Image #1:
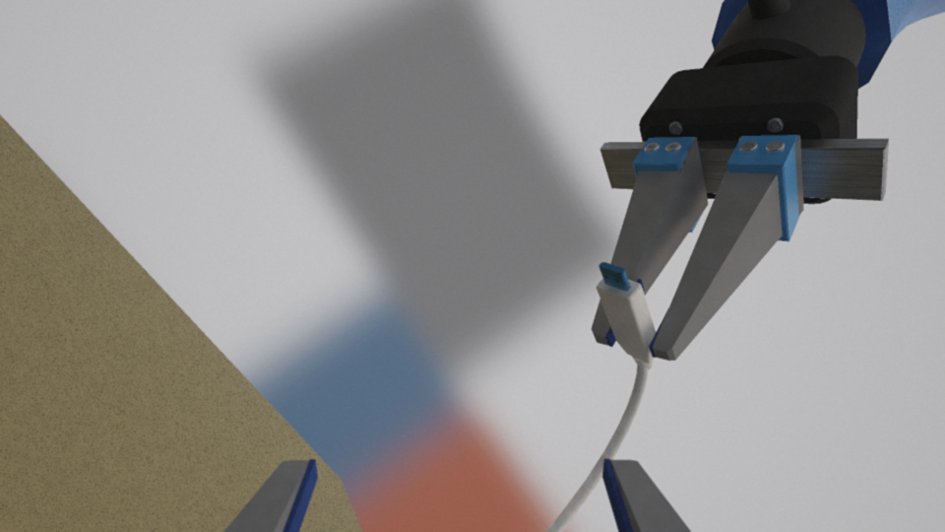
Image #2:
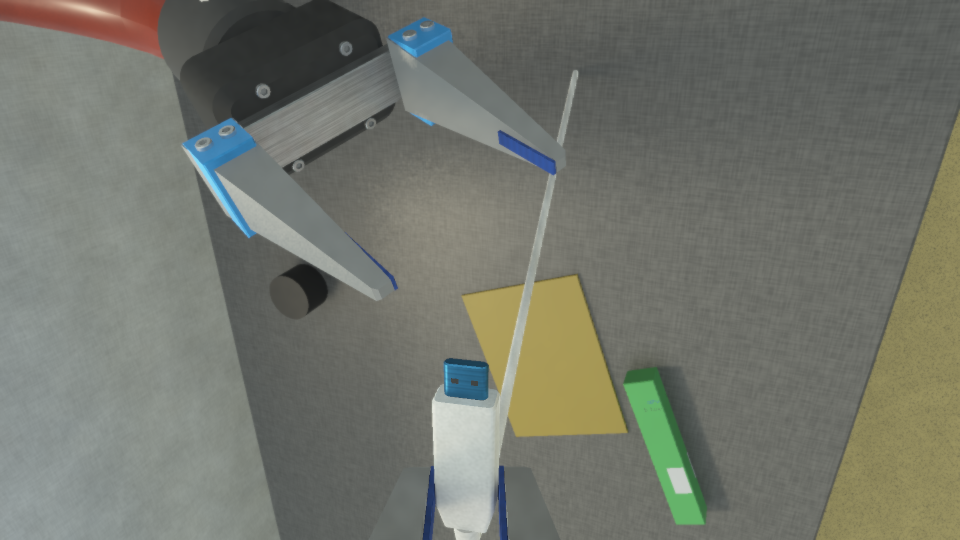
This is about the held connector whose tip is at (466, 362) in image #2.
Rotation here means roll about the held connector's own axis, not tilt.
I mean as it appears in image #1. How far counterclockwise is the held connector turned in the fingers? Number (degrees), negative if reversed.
-11
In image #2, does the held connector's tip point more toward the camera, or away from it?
Toward
